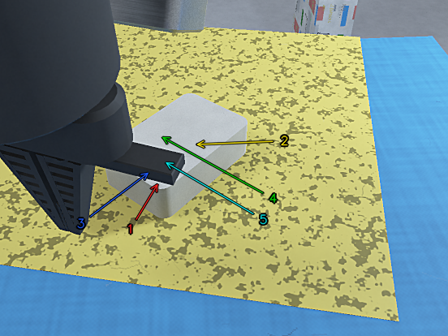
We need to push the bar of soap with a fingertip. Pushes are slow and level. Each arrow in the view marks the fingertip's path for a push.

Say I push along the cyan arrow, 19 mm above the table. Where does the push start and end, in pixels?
From [253, 213] to [166, 162]

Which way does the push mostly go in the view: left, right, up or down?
left

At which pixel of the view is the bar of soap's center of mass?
[177, 150]

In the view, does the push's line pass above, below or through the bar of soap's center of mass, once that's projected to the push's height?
Below it

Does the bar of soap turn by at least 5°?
Yes.
